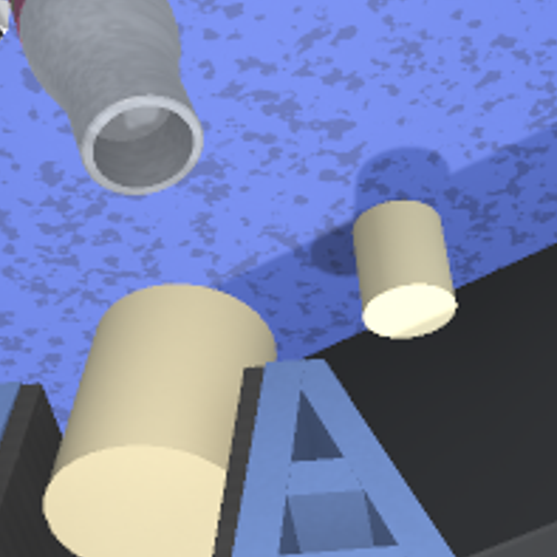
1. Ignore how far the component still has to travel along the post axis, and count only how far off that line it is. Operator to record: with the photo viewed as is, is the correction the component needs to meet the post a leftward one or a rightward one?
Rightward

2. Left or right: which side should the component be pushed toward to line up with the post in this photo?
right

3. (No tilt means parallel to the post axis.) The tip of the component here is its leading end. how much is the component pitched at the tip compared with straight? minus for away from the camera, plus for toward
-4°

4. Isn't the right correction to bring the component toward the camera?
Yes

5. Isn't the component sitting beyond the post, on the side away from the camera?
Yes

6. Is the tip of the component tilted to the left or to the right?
The tip is tilted to the right.

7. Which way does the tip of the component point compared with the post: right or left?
Right
